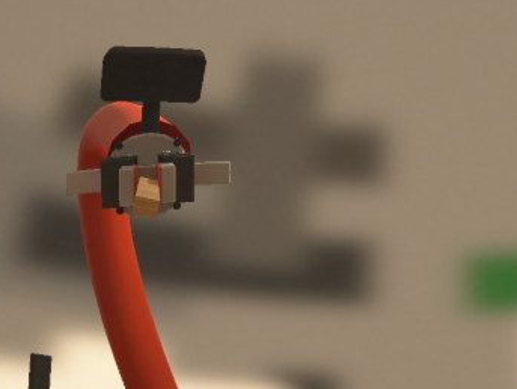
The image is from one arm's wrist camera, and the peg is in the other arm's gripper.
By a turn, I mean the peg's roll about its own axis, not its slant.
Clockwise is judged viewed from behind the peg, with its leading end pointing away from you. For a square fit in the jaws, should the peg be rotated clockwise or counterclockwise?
clockwise
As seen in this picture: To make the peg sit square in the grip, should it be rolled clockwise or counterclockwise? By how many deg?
counterclockwise, 16°
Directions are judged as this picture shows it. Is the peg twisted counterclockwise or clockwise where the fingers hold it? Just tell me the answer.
clockwise
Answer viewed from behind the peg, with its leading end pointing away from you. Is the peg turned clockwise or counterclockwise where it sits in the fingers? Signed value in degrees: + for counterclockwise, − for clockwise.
16
